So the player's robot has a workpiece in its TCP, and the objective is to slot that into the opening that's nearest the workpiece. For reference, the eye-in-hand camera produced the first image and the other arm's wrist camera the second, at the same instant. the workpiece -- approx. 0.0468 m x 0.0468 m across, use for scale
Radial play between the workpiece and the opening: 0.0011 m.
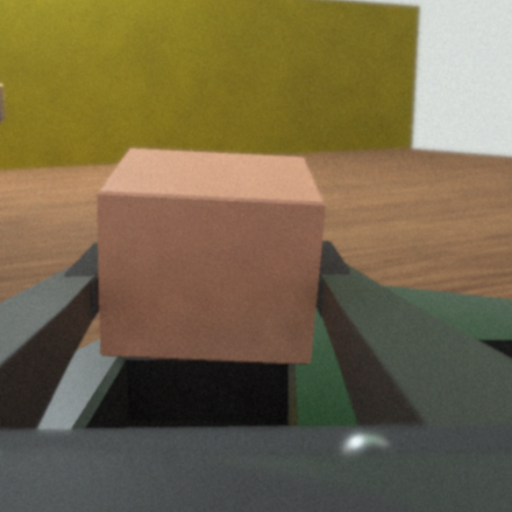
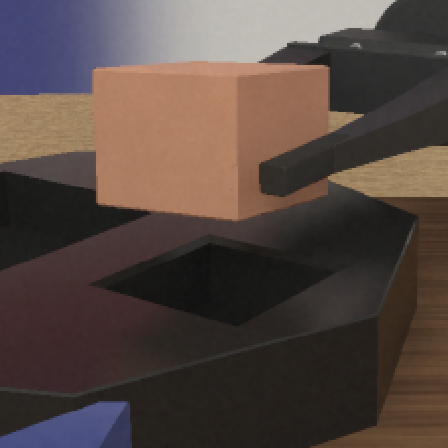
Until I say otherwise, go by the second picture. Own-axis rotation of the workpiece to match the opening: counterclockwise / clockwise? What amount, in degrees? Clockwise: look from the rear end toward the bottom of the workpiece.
Clockwise, 4 degrees
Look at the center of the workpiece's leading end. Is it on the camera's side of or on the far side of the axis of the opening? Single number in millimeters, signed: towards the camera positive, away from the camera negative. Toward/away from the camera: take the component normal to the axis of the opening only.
-5.3
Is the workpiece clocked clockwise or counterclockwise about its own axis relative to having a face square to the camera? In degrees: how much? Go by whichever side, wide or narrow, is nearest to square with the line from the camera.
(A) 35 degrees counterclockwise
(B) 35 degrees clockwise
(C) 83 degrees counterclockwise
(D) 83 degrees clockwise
B
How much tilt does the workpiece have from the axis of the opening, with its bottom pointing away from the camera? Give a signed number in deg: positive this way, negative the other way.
-7
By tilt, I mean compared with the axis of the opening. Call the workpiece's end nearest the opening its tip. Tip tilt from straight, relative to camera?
7° toward the camera.
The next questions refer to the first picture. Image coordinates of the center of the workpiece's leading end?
(209, 318)
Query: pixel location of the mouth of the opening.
(196, 387)
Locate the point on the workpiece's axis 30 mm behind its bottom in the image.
(213, 203)
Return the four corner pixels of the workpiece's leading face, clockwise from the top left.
(131, 281), (291, 288), (307, 364), (103, 356)
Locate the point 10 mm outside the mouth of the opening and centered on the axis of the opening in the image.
(196, 351)
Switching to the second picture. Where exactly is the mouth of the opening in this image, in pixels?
(221, 275)
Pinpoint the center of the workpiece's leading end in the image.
(215, 201)
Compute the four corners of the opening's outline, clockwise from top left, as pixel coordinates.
(98, 283), (209, 236), (340, 266), (236, 322)
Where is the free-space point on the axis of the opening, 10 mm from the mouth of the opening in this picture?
(220, 242)
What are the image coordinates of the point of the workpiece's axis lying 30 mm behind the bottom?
(214, 94)
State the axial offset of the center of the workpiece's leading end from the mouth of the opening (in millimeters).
20.4 mm
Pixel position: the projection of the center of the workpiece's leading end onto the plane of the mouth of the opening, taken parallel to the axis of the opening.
(218, 268)
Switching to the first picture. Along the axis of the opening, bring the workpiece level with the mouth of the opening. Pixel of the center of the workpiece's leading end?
(210, 392)
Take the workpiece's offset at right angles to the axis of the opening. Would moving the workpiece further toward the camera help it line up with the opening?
No
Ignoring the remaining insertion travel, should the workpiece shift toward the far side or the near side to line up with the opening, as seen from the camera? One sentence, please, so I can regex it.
It should shift toward the far side.
